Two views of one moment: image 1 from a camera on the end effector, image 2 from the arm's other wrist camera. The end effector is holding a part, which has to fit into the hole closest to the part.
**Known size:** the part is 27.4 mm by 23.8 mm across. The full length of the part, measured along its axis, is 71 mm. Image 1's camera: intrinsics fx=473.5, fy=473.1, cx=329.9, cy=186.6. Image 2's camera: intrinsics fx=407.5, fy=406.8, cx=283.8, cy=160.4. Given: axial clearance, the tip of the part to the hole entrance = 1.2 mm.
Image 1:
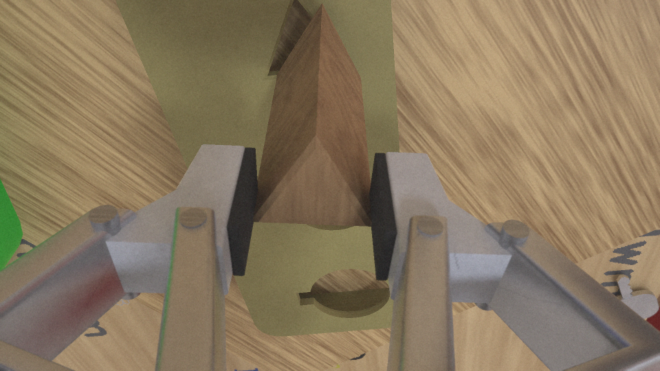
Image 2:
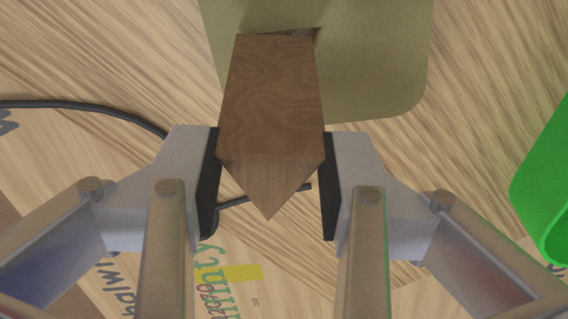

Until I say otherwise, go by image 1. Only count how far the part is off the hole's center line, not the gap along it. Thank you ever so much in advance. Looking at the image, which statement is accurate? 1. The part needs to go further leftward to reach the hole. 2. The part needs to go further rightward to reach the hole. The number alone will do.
1
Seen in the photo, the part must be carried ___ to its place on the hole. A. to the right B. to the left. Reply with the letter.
B
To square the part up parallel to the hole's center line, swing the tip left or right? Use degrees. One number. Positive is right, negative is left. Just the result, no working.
0
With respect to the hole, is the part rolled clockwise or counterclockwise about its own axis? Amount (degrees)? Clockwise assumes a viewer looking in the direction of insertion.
11° clockwise
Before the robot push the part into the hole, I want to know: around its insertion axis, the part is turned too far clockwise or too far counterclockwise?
Too far clockwise
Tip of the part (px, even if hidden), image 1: (320, 51)
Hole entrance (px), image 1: (304, 48)
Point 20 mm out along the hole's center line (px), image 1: (301, 78)
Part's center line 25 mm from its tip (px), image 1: (318, 90)
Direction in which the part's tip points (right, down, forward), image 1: [0.00, -0.66, 0.76]
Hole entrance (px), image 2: (287, 53)
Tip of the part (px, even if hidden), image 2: (273, 53)
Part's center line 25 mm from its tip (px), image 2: (272, 87)
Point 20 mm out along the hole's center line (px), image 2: (287, 79)
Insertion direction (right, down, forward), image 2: [0.00, -0.65, 0.76]
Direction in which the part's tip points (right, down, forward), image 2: [-0.01, -0.65, 0.76]
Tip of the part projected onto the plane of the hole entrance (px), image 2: (273, 52)
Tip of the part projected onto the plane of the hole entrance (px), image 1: (320, 49)
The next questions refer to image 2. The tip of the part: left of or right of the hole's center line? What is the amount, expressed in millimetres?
5.1 mm left
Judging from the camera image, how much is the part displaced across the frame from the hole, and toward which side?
5.1 mm toward the left
